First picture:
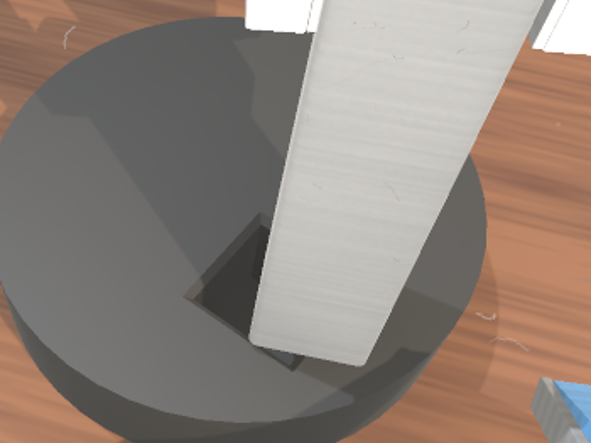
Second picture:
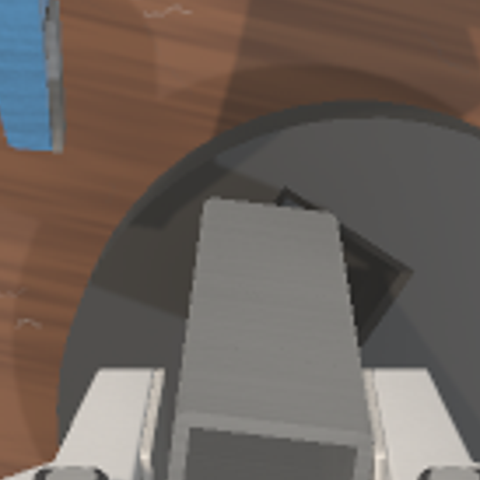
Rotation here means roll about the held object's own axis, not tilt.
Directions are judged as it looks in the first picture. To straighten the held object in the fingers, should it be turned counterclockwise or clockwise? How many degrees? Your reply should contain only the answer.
Counterclockwise, 7 degrees
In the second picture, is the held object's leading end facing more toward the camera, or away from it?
Away
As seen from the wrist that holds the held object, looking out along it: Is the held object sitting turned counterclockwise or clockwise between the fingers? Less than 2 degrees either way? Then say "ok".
Clockwise
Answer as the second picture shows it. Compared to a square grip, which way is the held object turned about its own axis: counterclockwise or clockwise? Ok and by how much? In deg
Clockwise, 7 degrees
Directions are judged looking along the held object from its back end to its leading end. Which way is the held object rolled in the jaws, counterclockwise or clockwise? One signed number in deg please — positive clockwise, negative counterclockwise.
7
